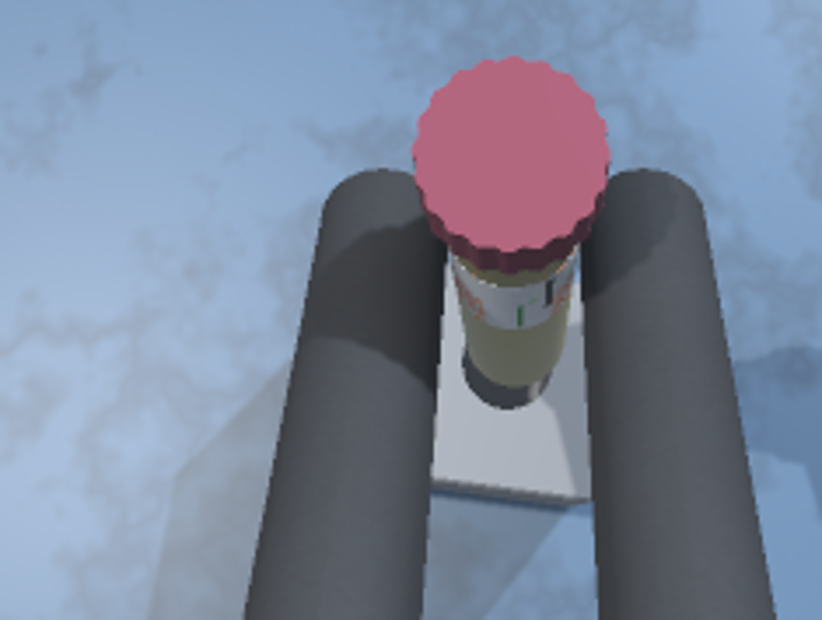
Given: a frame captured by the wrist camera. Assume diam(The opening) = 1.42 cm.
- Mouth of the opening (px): [507, 361]
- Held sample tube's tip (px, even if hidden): [515, 335]
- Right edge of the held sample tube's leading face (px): [559, 335]
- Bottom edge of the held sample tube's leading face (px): [515, 382]
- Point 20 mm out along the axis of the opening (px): [512, 348]
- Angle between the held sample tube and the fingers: 47.8 degrees
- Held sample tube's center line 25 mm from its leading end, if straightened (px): [522, 313]
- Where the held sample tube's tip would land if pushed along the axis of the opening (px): [507, 359]
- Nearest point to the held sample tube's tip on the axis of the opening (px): [515, 338]
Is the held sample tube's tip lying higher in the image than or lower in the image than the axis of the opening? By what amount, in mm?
0.3 mm higher
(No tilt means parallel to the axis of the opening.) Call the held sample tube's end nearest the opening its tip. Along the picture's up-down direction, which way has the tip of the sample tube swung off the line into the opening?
Downward
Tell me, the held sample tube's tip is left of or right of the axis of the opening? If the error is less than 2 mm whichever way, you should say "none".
none
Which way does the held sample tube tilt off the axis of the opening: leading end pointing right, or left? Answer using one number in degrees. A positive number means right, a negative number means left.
2.3
